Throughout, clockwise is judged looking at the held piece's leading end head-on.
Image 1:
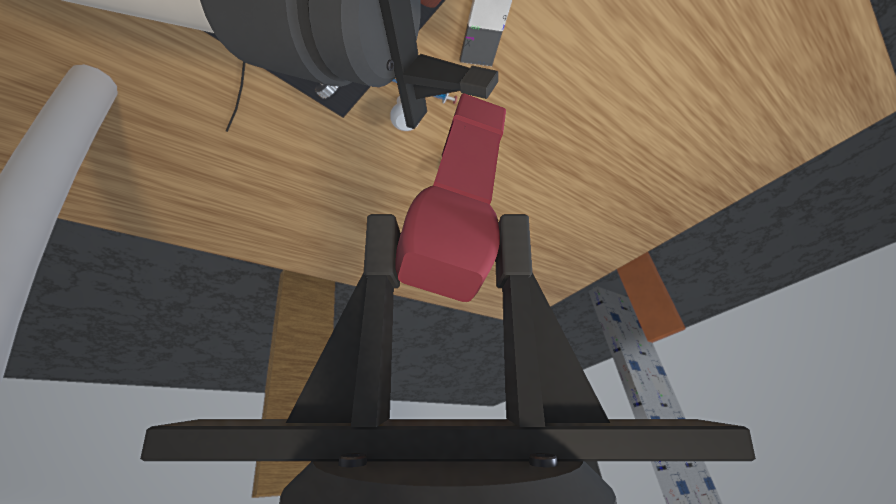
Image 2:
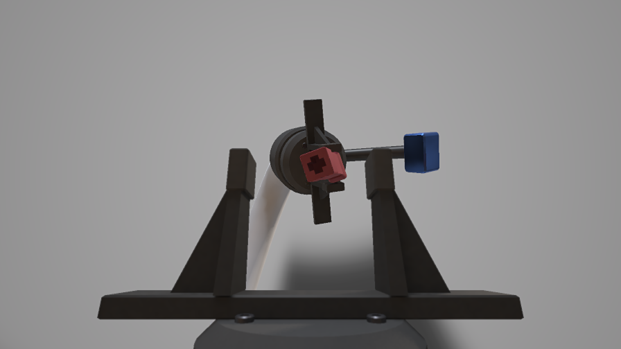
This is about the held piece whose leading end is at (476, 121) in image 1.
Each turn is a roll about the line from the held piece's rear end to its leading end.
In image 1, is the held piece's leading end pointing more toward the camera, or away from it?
Away
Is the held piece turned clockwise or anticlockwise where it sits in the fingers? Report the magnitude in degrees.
Anticlockwise, 16.0 deg
